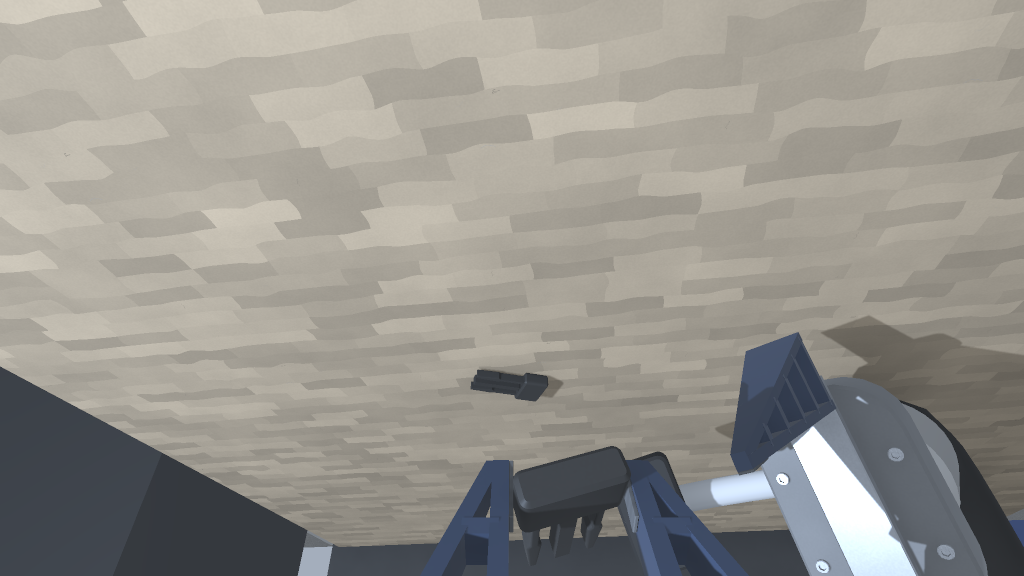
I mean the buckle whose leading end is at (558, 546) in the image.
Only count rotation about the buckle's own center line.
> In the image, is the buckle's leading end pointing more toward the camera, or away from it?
Away
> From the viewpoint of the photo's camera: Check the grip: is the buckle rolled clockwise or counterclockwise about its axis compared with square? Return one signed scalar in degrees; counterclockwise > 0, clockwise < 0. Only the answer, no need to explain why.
15.7
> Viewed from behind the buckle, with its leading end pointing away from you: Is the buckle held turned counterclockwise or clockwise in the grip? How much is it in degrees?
Counterclockwise, 15.7°
